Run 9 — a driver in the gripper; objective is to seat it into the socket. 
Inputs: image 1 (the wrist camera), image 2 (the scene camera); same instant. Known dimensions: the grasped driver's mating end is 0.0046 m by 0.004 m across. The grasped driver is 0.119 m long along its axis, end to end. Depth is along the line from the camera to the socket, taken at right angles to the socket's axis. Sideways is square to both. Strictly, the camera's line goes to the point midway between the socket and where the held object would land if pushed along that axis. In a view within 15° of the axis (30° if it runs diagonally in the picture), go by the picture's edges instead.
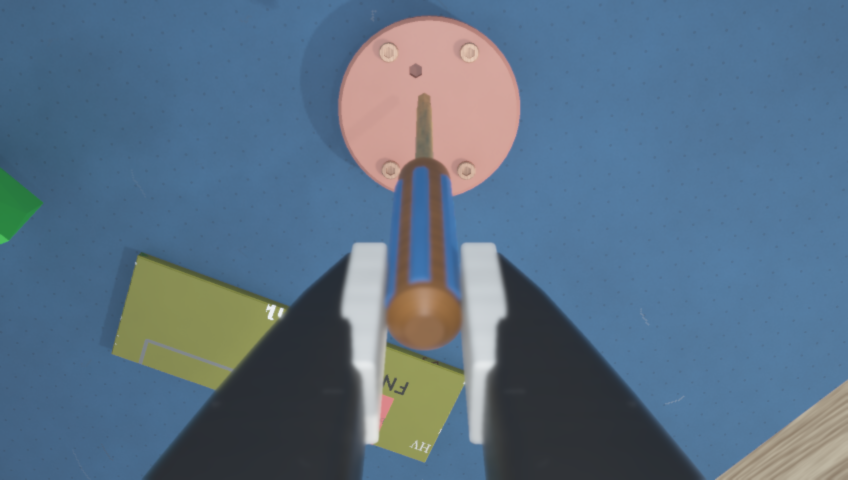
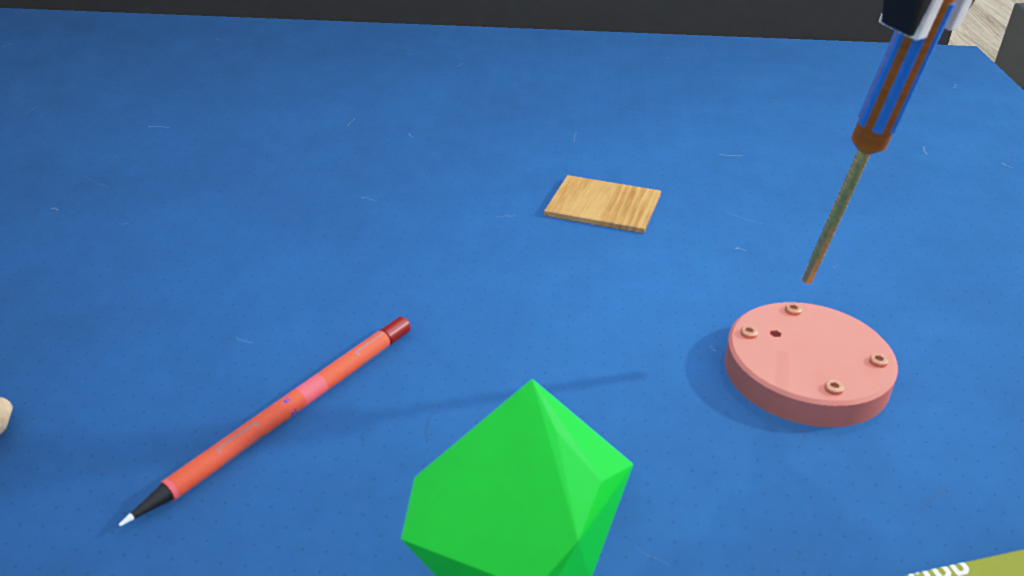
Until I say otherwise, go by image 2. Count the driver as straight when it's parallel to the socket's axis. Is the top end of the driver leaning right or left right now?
Right
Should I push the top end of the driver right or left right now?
Left
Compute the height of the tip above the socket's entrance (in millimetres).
28.0
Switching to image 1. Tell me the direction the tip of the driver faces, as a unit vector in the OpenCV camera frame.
[0.00, -0.49, 0.87]
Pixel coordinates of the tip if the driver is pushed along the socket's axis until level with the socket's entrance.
[425, 87]
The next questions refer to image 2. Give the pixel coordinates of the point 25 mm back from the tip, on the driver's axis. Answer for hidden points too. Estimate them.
[829, 230]
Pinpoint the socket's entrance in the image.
[775, 333]
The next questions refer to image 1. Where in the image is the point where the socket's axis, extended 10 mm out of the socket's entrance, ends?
[414, 74]
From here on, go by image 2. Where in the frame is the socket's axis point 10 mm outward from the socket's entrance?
[780, 314]
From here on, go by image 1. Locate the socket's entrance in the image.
[415, 70]
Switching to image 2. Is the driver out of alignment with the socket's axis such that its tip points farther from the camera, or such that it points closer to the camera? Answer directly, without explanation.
farther
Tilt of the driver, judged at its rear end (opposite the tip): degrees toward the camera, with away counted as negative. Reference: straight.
4°
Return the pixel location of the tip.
[806, 281]
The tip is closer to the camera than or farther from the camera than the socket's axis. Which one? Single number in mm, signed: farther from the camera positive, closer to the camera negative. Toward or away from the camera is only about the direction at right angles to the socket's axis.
0.0
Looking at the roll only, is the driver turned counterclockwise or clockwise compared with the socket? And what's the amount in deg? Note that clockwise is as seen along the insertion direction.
0 degrees
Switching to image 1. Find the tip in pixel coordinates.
[424, 99]
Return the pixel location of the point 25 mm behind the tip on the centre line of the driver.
[424, 126]
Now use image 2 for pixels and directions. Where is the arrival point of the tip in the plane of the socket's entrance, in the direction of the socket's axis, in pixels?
[792, 337]
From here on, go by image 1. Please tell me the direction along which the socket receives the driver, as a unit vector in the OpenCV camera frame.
[0.02, -0.35, 0.94]
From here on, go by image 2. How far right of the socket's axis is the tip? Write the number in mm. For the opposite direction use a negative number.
+6.8
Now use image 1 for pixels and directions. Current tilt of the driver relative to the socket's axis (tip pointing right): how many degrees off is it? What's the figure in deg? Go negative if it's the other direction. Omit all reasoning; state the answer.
-1
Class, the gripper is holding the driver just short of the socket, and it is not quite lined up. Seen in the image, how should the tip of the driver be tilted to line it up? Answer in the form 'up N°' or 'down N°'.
down 9°
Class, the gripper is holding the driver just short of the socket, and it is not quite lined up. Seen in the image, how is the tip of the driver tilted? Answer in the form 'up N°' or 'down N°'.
up 9°
